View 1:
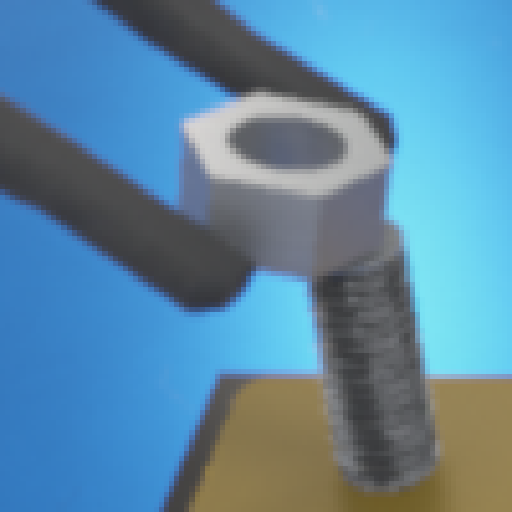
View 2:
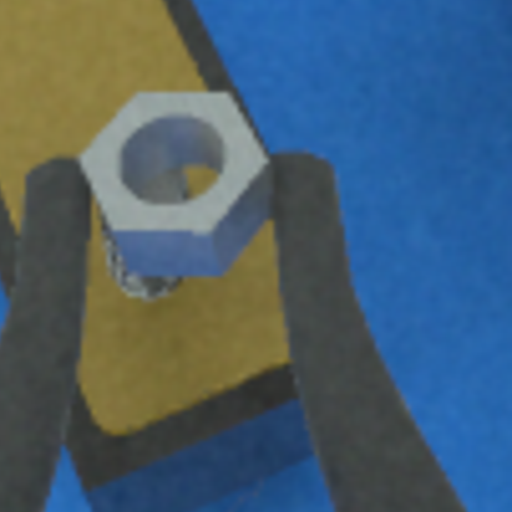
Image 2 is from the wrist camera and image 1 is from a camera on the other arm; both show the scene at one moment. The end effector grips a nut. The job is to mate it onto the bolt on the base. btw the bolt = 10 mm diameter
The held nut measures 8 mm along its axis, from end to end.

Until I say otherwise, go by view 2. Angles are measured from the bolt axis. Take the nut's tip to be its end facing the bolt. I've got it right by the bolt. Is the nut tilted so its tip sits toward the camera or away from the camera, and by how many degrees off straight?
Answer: Tip toward the camera, 12°

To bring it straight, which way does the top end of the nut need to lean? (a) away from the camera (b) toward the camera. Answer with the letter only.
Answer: b

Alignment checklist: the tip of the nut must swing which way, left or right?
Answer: left

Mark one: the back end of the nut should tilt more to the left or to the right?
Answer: right

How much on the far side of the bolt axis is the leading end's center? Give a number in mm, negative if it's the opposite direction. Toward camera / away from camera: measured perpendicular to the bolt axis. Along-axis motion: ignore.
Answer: -4.3

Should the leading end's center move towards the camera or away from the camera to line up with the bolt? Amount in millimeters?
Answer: 4.3 mm away
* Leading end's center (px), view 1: (279, 228)
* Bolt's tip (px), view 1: (351, 238)
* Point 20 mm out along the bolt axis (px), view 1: (316, 34)
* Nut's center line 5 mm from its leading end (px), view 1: (283, 178)
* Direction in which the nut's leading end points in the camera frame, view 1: [-0.08, 0.92, 0.39]
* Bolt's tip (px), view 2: (141, 182)
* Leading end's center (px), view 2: (185, 208)
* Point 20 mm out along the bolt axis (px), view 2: (133, 92)
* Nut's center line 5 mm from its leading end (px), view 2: (177, 180)
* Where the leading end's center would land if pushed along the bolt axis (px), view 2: (185, 218)
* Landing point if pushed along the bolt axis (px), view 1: (284, 255)

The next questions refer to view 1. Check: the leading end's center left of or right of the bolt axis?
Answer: Left

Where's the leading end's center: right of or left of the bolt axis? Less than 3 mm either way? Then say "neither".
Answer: Left

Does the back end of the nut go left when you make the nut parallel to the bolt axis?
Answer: Yes

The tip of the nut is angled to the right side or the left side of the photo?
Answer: It is angled to the left side.
